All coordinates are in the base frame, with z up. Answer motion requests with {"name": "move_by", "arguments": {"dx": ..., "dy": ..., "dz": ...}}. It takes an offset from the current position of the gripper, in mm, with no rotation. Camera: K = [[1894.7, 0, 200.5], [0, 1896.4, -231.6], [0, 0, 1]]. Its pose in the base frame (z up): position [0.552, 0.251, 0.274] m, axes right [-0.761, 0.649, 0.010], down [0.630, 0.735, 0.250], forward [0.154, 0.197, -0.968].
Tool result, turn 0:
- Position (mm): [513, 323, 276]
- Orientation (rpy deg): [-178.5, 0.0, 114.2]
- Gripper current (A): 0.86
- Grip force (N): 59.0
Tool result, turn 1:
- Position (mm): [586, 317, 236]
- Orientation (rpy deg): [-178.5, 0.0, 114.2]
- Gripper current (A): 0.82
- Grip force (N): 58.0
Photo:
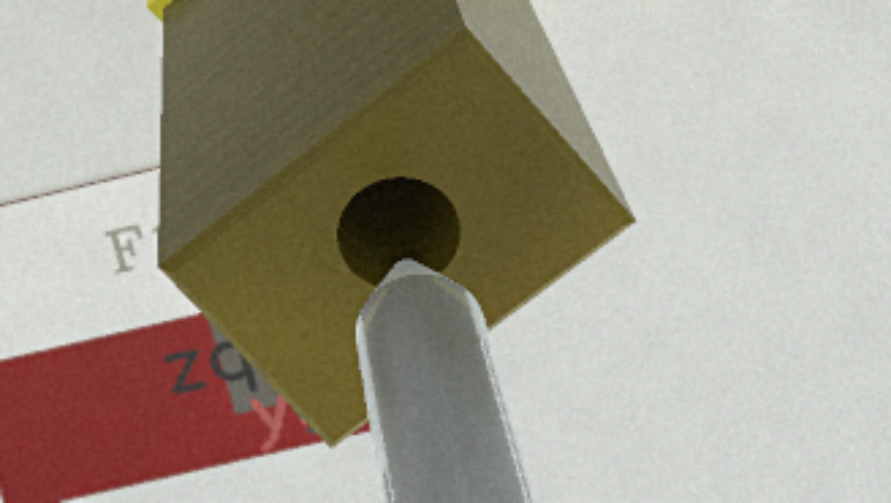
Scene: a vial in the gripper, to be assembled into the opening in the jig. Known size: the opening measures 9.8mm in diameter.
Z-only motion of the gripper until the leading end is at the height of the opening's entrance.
{"name": "move_by", "arguments": {"dx": 0, "dy": 0, "dz": -8}}

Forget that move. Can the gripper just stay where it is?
{"name": "move_by", "arguments": {"dx": 0, "dy": 0, "dz": 0}}

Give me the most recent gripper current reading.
0.82 A
